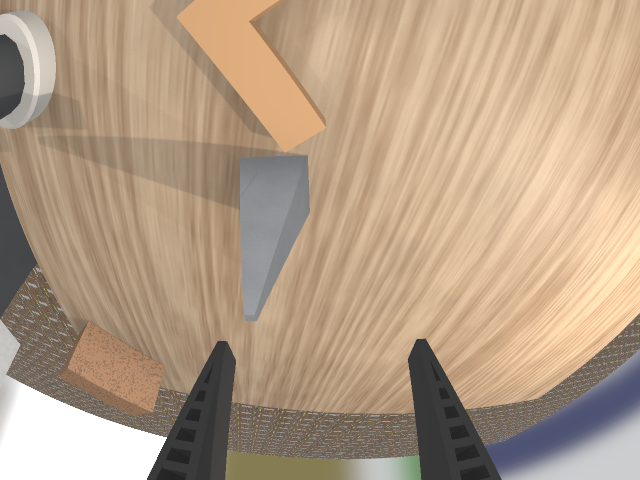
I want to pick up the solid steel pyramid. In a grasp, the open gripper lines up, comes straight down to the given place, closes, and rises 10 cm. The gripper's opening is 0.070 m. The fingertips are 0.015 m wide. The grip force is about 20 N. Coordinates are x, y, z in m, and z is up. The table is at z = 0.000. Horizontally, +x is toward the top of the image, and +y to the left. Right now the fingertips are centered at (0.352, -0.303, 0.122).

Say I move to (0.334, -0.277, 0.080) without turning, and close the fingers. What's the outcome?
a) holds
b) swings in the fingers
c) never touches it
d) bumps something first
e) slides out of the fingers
c

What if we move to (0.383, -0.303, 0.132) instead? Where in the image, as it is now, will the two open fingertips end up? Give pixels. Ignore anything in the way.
(204, 328) and (440, 325)

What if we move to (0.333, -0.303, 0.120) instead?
(242, 367) and (400, 365)
